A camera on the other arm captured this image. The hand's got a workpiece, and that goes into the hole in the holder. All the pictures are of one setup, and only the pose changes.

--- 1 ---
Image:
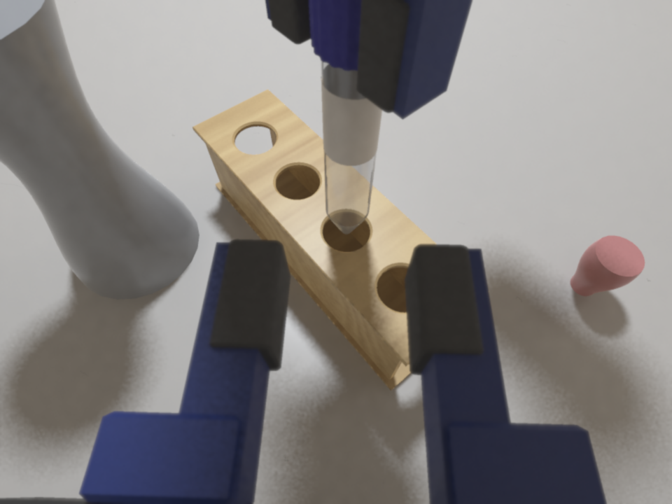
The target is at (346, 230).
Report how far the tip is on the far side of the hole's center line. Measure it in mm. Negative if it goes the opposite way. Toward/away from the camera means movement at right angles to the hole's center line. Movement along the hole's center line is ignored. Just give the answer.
0.0
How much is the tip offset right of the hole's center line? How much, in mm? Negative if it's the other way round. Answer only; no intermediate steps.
0.0
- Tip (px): (346, 229)
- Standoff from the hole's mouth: 0.2 mm

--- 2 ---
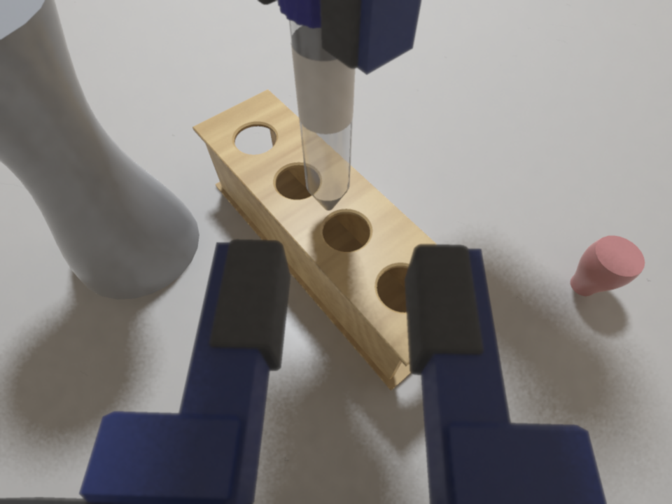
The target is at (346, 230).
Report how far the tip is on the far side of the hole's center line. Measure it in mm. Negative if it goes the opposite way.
7.7
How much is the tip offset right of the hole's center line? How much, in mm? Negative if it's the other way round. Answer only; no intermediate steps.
-7.1
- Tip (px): (328, 206)
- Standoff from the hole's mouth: 5.0 mm

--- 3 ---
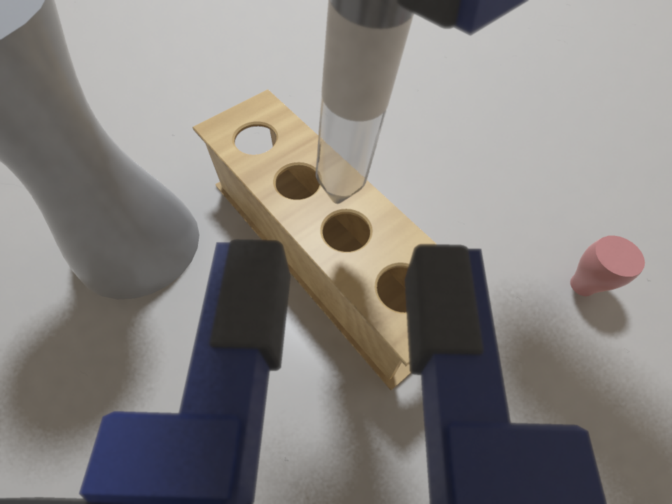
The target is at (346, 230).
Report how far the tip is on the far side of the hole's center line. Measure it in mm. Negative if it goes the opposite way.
-3.5
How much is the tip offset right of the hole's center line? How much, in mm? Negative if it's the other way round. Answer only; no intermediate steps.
-3.7
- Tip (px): (337, 198)
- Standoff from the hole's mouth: 24.4 mm

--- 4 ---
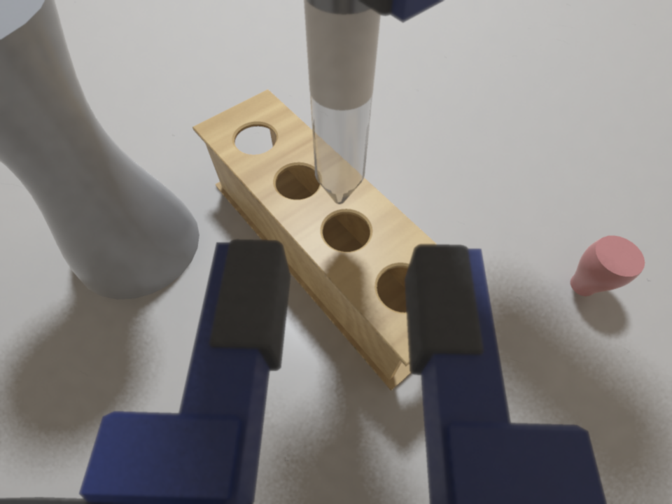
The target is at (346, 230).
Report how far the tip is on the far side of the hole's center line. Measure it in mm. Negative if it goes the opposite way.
-0.6
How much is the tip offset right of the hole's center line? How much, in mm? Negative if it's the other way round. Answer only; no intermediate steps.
-3.0
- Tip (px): (339, 199)
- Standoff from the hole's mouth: 20.2 mm

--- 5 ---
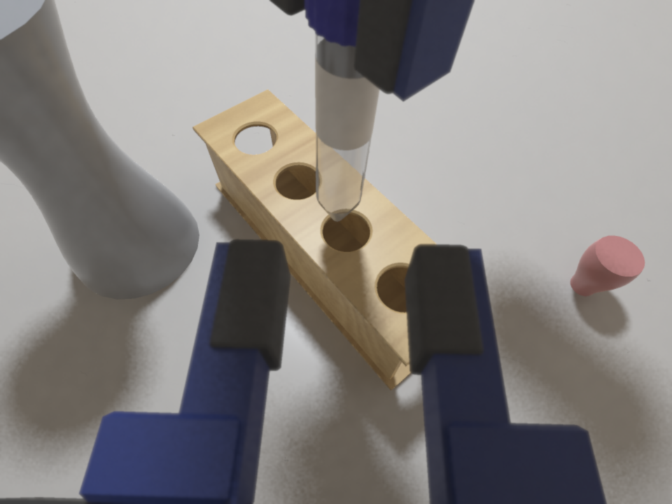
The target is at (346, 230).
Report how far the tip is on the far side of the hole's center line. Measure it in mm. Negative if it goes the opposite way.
1.1
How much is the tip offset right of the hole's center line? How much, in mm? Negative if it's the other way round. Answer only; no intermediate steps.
-3.8
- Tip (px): (337, 216)
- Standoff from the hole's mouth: 7.3 mm

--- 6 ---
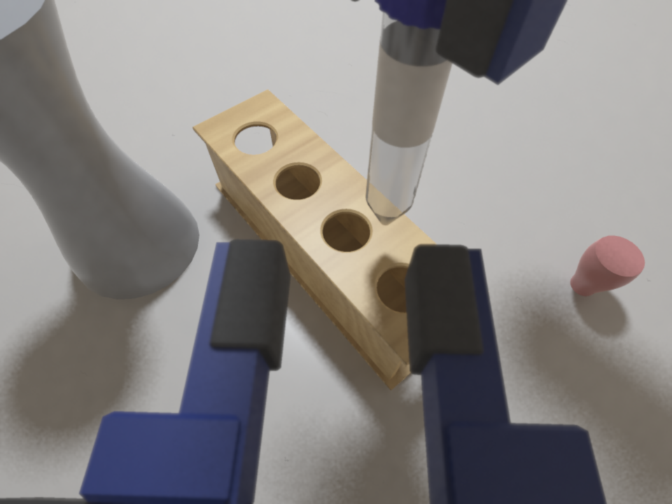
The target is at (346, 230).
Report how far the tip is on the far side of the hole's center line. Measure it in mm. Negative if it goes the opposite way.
-3.3
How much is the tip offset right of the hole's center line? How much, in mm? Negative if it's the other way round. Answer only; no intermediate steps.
14.1
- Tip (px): (385, 220)
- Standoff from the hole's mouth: 14.0 mm

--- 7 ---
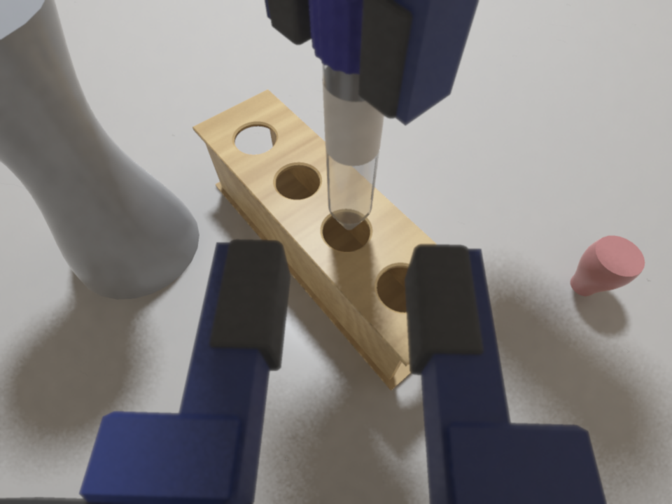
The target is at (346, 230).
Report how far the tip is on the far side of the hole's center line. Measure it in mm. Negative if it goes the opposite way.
1.2
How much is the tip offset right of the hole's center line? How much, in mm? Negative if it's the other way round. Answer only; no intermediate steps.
1.0
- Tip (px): (349, 225)
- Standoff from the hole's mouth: 1.5 mm
